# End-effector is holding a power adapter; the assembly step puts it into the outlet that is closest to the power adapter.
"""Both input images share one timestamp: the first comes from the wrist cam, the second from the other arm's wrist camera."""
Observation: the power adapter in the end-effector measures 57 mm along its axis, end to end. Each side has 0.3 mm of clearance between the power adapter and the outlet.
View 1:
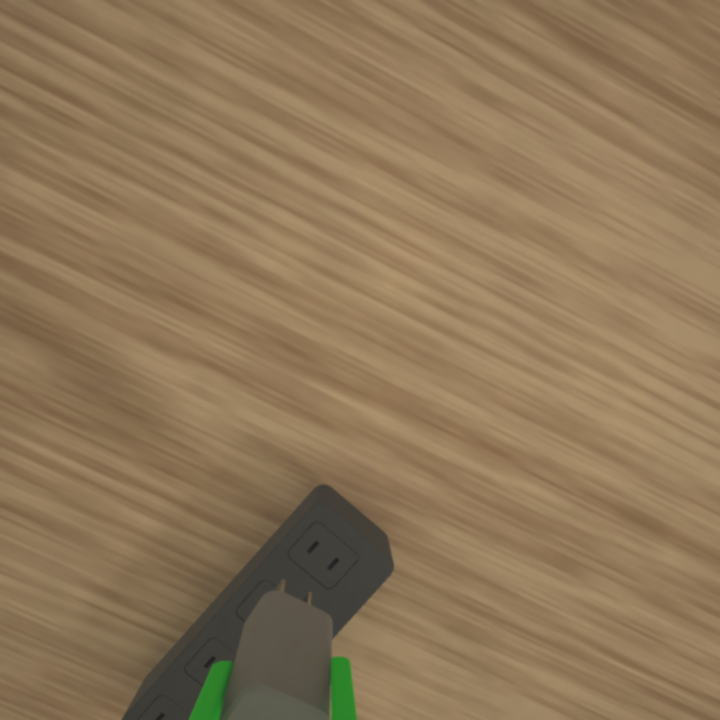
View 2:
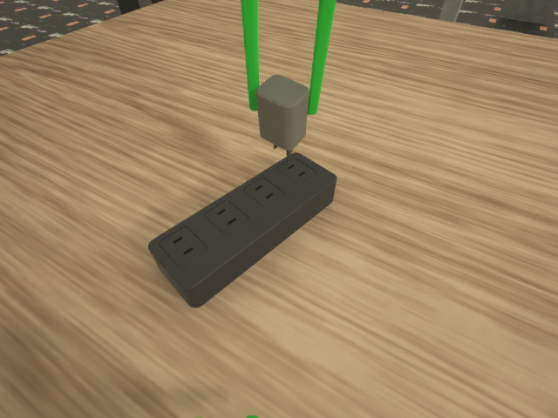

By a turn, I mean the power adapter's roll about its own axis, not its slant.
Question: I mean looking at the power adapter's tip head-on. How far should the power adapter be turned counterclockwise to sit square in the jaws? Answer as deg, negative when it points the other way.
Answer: -31

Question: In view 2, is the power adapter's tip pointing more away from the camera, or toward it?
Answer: away

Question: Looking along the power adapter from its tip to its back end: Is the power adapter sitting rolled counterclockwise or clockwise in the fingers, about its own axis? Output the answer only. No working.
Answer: counterclockwise

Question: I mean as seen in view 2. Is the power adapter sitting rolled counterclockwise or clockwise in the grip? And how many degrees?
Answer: clockwise, 31°

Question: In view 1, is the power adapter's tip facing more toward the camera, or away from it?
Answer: away
